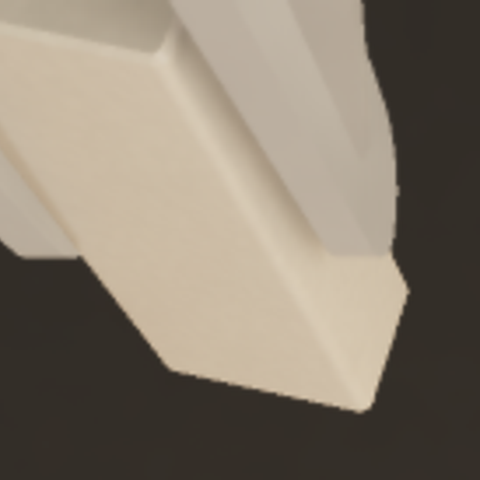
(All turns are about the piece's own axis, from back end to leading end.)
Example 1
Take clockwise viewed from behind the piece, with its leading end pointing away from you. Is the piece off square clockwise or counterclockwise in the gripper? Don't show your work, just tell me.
Clockwise
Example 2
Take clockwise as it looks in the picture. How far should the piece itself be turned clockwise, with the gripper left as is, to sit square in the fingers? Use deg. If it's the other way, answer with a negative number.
-13
